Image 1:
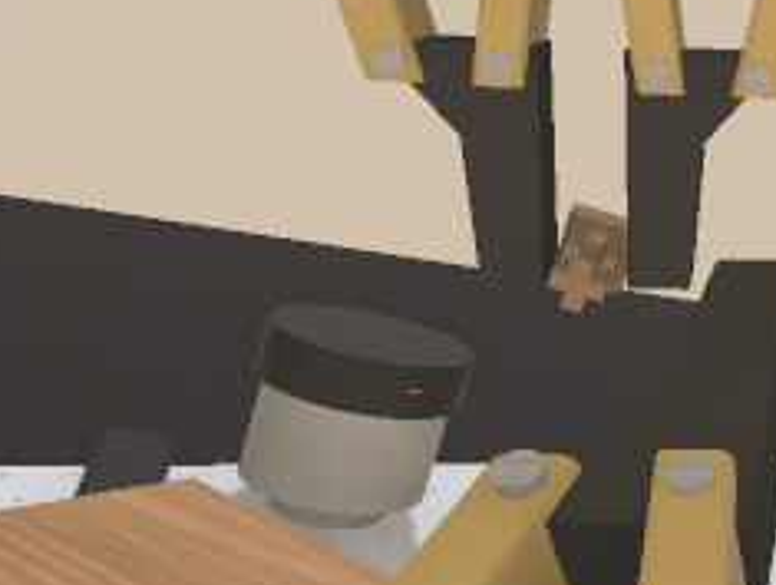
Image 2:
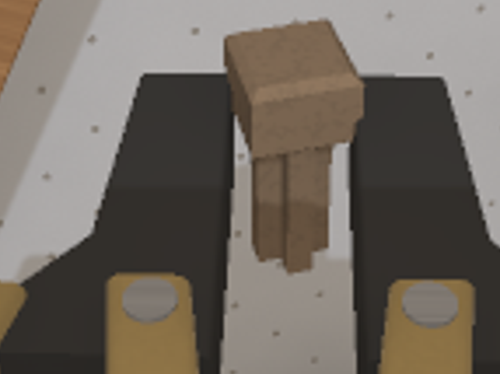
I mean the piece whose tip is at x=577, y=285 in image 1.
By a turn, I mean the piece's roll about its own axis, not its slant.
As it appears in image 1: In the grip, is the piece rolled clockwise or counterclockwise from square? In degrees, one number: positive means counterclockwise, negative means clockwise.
-16.3
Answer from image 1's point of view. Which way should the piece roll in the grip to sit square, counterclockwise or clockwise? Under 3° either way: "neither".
Counterclockwise
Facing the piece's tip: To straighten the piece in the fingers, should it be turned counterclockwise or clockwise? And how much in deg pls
16.3° counterclockwise
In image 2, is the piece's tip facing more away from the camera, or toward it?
Away
